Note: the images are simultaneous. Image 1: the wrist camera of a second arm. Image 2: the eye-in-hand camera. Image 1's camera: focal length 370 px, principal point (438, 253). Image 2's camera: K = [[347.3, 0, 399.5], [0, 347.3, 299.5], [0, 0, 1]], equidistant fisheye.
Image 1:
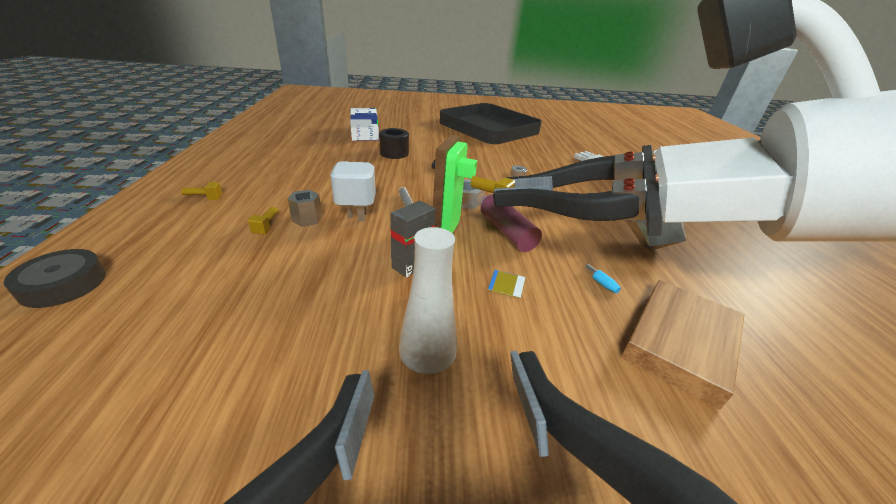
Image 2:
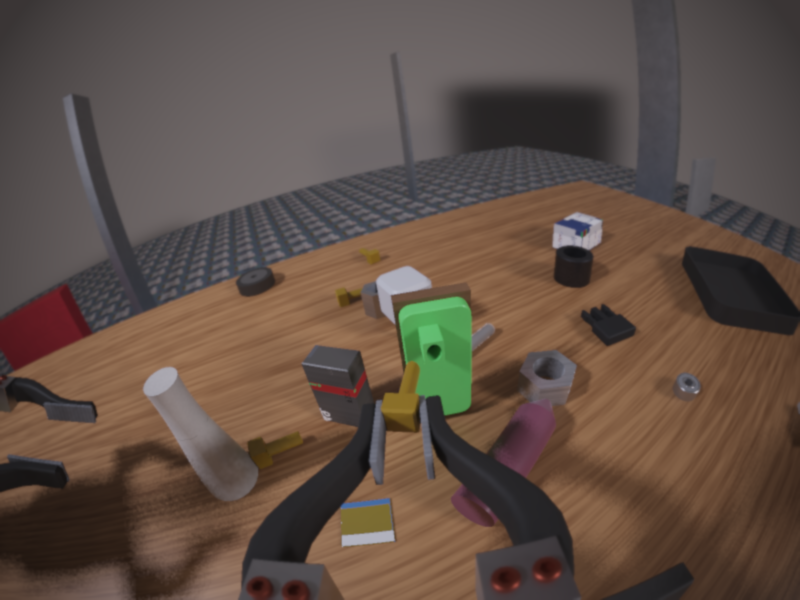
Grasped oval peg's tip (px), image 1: (472, 181)
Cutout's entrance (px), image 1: (475, 169)
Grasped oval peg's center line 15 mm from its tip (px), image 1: (490, 186)
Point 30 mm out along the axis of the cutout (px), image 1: (514, 176)
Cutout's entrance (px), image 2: (434, 353)
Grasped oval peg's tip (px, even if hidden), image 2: (413, 368)
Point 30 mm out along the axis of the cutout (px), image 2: (449, 404)
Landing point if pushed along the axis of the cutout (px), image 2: (412, 366)
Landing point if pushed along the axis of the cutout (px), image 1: (470, 181)
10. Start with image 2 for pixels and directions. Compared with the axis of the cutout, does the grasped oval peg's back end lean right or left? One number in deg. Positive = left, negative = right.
16
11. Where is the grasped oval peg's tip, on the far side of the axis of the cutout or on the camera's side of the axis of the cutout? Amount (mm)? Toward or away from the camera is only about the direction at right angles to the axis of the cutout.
4.7 mm to the far side
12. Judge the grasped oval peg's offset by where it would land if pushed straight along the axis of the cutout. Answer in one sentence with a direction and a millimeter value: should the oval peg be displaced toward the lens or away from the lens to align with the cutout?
It should be displaced 4.7 mm toward the lens.
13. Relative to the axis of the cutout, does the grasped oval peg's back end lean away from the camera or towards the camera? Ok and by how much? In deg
6° towards
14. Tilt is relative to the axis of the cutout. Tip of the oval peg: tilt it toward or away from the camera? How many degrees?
Toward, 6°
